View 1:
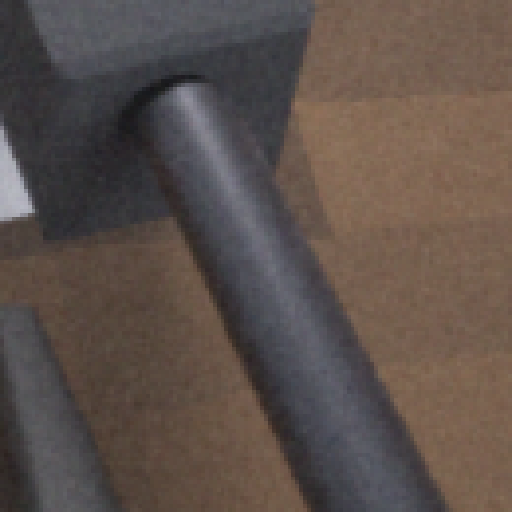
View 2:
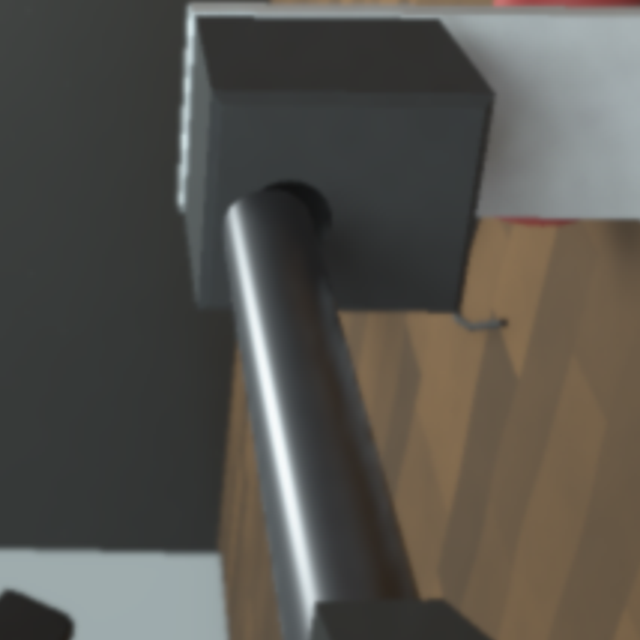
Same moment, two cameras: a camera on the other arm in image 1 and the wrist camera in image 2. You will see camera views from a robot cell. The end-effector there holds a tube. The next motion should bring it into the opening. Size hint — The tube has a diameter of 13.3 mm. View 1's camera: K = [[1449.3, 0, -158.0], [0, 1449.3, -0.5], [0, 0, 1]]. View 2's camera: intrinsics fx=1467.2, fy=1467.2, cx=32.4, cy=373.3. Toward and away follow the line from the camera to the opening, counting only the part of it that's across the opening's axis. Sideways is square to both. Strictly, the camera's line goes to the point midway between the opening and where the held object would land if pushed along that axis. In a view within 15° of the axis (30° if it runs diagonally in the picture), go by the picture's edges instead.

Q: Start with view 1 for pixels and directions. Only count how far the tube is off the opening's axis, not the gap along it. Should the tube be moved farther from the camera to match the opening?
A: Yes
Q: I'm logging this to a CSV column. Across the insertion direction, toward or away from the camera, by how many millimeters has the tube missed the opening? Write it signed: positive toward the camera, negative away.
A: 3.0
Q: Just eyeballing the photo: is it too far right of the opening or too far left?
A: It's too far right.
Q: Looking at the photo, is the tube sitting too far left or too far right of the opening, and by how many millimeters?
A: Too far right, 1.5 mm
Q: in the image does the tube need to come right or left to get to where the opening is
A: left
